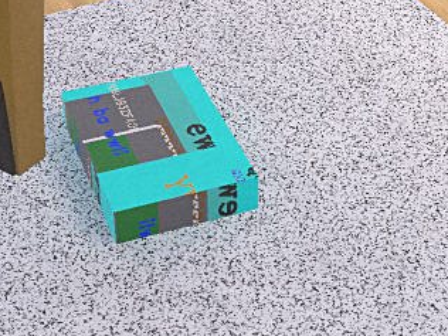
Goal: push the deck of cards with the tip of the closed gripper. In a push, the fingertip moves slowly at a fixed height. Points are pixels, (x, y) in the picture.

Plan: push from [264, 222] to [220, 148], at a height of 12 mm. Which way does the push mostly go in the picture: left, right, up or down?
up

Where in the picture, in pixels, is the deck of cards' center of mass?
[155, 148]

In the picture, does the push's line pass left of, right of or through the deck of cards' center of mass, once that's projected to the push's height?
Right of it

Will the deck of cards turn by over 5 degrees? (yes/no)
yes
